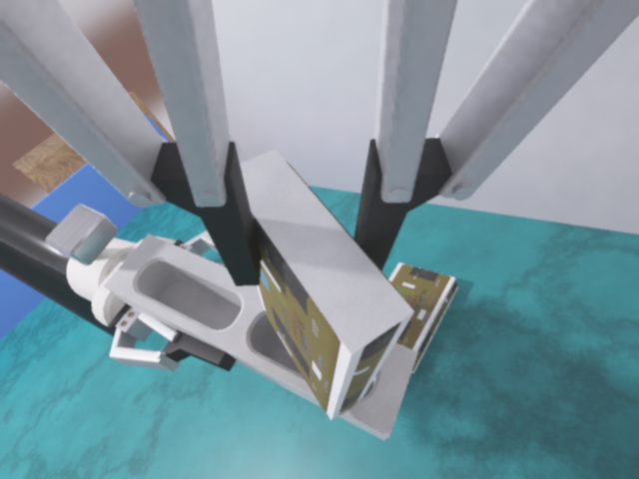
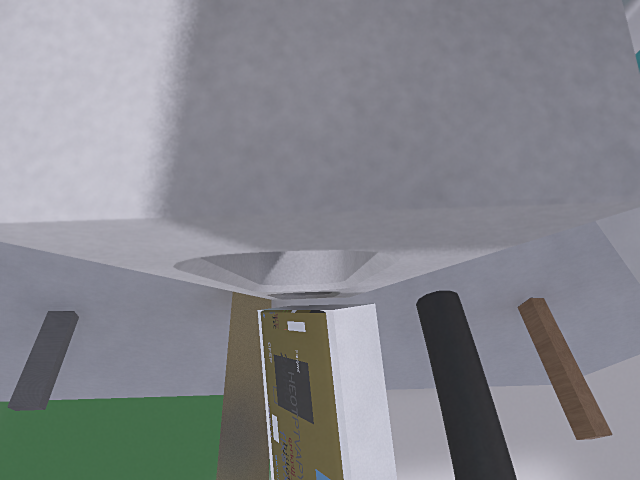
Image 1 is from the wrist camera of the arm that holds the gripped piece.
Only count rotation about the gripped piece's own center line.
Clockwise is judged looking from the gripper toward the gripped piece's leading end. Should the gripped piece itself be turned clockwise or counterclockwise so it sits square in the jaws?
Clockwise
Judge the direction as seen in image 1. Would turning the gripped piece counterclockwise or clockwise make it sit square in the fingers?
Clockwise
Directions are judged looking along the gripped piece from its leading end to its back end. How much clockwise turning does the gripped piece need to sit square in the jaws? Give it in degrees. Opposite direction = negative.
-31
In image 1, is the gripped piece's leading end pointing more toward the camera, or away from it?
Away
